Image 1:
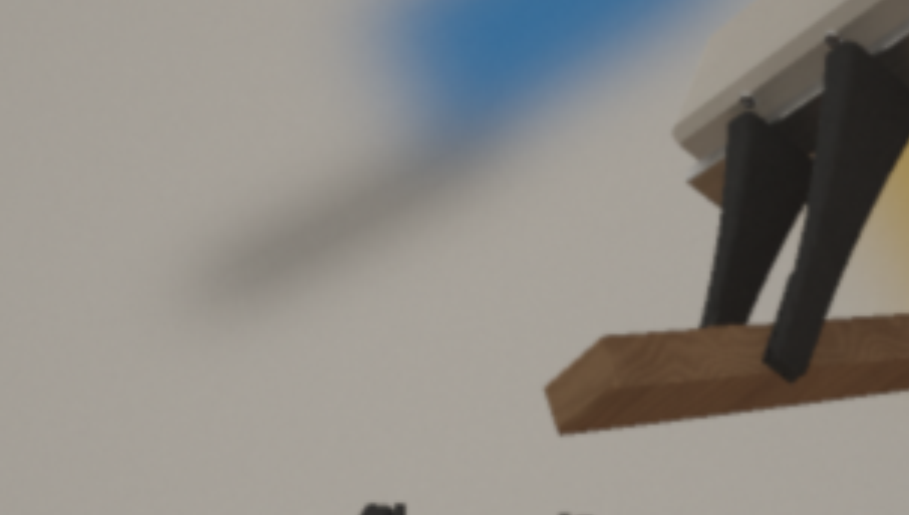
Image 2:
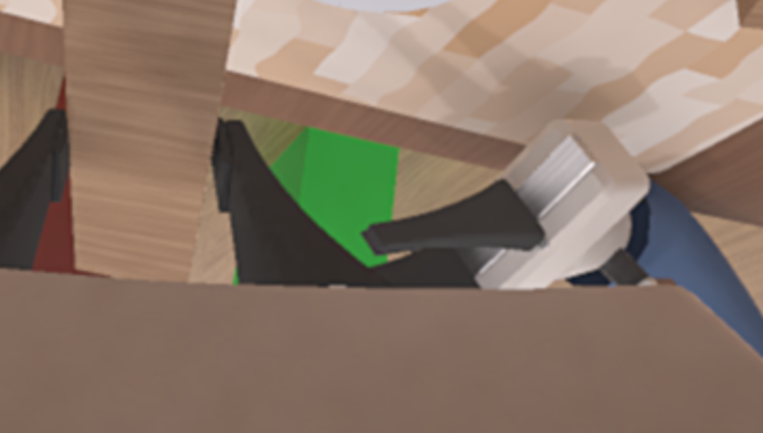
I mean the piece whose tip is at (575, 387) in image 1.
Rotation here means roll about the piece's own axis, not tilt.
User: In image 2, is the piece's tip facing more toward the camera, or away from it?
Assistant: Away

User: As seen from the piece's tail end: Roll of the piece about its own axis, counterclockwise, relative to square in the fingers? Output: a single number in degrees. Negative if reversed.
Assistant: -8.2
